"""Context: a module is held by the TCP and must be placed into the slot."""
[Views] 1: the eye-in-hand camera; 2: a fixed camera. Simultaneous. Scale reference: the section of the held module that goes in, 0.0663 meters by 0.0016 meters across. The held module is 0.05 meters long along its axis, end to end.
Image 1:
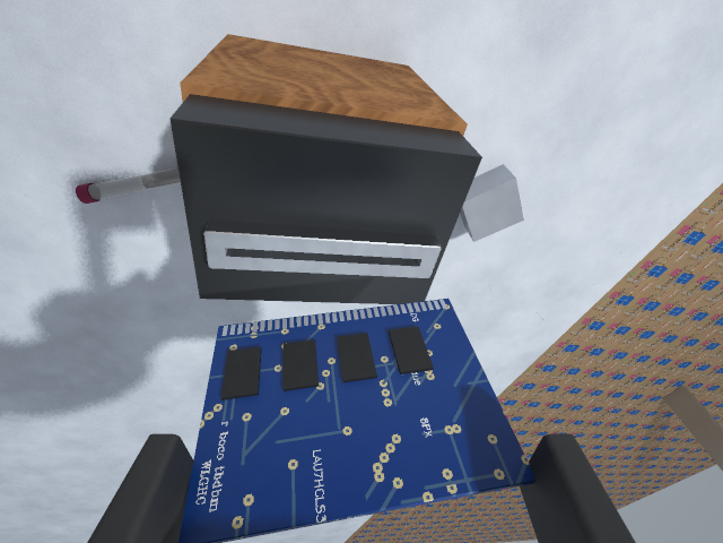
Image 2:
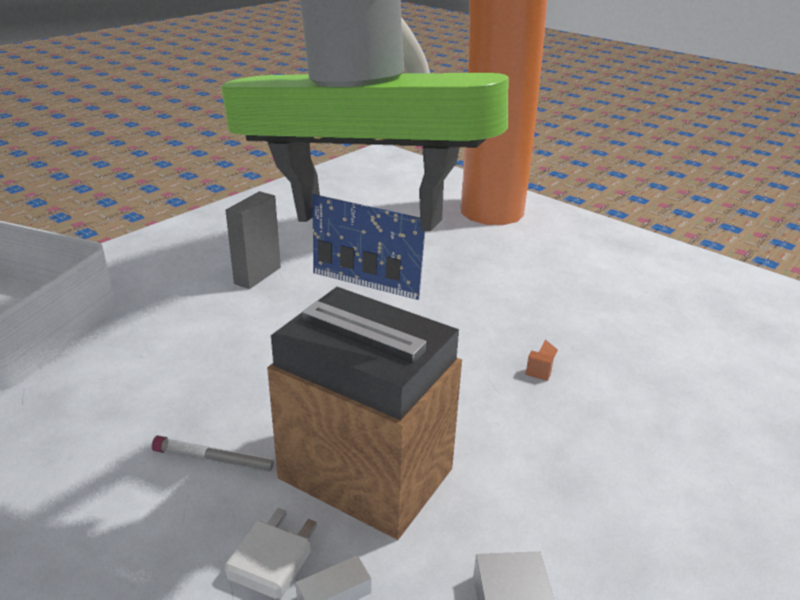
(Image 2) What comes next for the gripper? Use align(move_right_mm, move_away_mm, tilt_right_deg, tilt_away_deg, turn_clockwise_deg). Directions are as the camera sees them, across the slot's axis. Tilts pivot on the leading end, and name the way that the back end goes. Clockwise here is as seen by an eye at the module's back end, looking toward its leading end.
align(-1.6, -0.7, -2, 0, 10)
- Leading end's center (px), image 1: (337, 313)
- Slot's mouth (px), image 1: (328, 257)
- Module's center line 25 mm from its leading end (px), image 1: (349, 390)
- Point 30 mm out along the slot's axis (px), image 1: (334, 323)
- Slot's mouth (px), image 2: (362, 325)
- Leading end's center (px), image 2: (365, 286)
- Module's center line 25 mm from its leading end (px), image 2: (366, 247)
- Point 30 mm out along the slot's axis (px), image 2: (362, 282)
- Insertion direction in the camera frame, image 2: [-0.02, 0.84, 0.54]
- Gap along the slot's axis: 27.3 mm
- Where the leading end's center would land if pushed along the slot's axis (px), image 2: (365, 325)
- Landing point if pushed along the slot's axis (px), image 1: (331, 254)
